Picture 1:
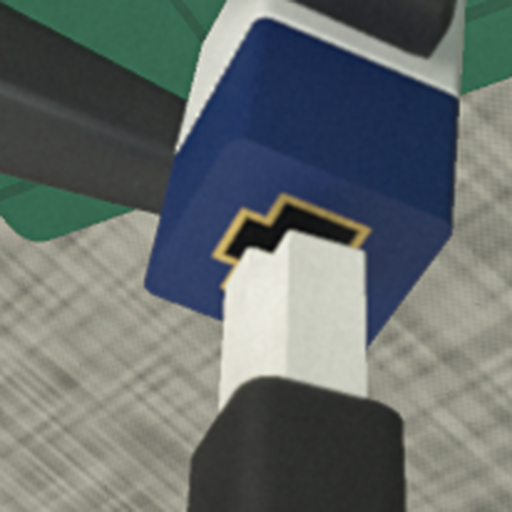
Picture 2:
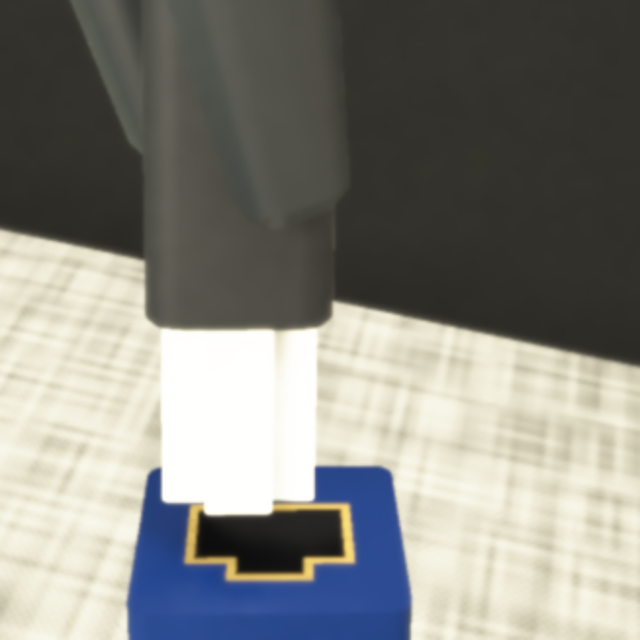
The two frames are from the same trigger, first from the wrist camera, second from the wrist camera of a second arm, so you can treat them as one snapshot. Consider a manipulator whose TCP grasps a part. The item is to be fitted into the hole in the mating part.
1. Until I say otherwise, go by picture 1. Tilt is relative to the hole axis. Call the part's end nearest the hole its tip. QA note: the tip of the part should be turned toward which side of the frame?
Right
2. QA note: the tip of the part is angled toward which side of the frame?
Left
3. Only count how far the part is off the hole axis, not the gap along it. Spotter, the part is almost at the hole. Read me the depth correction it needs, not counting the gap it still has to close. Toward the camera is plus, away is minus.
-2.4 mm
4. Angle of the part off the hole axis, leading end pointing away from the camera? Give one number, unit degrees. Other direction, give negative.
-2
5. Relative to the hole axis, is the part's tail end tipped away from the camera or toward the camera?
Away
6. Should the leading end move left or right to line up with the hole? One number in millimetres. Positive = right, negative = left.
-0.7
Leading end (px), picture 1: (299, 281)
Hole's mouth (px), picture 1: (294, 258)
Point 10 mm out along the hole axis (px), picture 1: (280, 349)
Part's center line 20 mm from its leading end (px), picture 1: (295, 494)
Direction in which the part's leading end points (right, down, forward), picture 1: [-0.01, -0.62, 0.78]
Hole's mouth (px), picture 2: (269, 533)
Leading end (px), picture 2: (238, 484)
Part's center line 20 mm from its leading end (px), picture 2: (239, 242)
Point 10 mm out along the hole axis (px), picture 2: (270, 423)
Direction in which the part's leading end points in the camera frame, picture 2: [-0.01, 0.98, 0.21]
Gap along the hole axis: 4.6 mm
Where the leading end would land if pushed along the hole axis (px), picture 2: (238, 534)
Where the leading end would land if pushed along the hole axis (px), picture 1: (305, 240)
